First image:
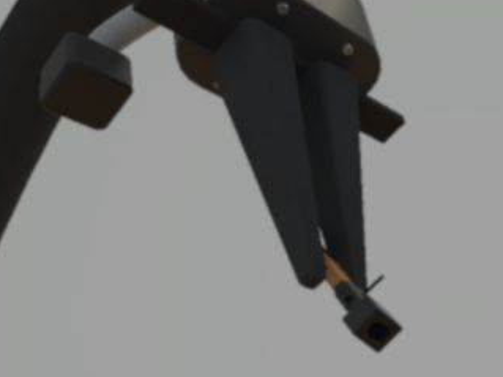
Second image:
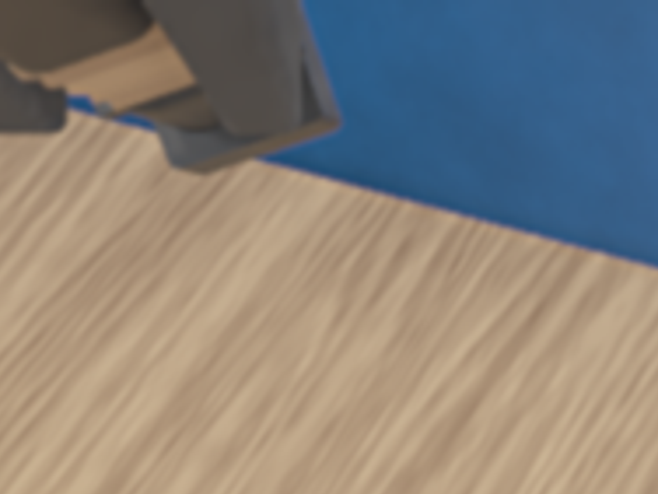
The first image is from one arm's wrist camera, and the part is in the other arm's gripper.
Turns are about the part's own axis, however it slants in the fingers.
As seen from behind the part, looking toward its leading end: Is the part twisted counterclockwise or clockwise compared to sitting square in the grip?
counterclockwise
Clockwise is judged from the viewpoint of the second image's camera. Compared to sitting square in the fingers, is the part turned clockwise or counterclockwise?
counterclockwise
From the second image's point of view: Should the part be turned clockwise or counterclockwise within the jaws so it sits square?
clockwise
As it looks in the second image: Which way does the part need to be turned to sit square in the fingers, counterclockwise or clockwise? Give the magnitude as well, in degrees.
16.6° clockwise
